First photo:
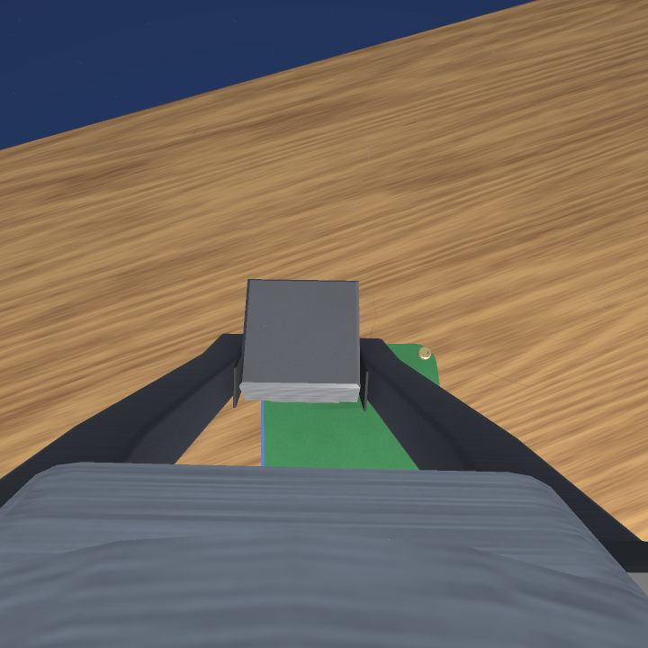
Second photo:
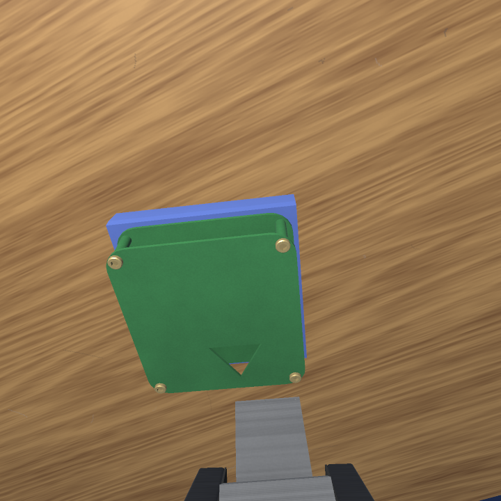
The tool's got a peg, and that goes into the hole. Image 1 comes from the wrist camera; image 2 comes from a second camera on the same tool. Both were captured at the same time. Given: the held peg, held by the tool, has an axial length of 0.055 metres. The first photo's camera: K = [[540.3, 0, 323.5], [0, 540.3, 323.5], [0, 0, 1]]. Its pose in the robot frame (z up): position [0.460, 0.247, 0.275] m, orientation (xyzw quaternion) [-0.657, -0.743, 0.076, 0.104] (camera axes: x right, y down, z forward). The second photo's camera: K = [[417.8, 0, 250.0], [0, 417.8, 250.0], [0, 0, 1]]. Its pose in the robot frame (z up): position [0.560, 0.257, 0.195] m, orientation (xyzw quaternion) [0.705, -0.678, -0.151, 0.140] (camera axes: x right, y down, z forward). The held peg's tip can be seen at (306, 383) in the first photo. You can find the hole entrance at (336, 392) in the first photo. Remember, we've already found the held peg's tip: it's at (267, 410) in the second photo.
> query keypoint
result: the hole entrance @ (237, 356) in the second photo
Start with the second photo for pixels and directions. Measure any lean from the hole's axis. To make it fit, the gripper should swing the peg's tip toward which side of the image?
Right
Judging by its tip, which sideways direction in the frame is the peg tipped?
Left
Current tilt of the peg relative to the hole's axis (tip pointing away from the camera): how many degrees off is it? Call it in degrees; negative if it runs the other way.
0.3
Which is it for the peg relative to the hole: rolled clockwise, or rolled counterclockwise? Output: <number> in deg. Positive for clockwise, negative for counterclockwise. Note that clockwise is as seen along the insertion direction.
3.6
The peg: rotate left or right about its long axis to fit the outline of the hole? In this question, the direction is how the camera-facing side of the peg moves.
left
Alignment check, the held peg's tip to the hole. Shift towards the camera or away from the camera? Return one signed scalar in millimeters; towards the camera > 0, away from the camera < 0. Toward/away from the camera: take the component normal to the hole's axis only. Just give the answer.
-9
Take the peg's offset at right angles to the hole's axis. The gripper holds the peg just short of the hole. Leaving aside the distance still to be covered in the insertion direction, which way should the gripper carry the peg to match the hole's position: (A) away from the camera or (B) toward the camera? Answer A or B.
A
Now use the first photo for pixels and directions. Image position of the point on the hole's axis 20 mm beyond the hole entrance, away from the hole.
(339, 379)
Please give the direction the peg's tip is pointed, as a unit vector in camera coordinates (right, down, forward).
[0.00, 0.40, 0.92]
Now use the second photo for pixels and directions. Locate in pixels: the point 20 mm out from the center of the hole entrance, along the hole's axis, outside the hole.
(235, 389)
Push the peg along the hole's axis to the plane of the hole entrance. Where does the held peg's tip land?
(265, 344)
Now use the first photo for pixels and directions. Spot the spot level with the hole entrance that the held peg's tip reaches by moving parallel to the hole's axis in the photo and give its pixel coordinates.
(304, 408)
